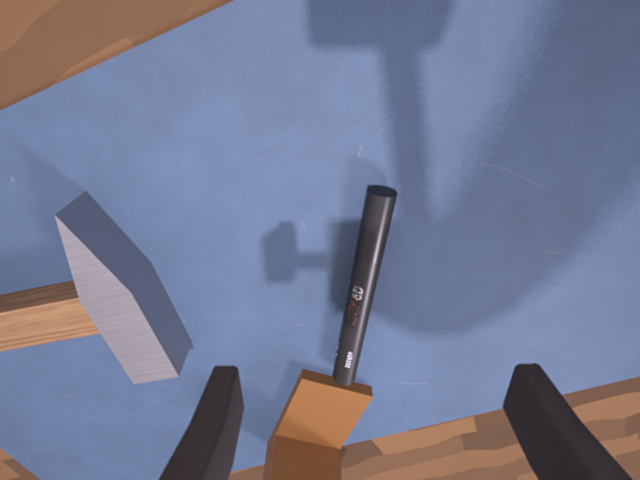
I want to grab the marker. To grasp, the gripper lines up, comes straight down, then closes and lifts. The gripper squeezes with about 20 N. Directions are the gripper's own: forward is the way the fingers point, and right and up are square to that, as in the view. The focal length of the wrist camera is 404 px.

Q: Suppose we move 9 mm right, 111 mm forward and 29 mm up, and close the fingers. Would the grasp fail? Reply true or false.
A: true

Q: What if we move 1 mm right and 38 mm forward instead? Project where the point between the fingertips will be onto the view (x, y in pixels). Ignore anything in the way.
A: [364, 309]

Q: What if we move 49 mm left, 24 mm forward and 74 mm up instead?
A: [196, 126]

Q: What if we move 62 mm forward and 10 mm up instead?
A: [359, 255]

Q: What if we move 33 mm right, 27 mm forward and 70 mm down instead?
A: [432, 445]

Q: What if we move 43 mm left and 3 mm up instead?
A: [233, 382]

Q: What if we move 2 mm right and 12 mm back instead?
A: [387, 423]
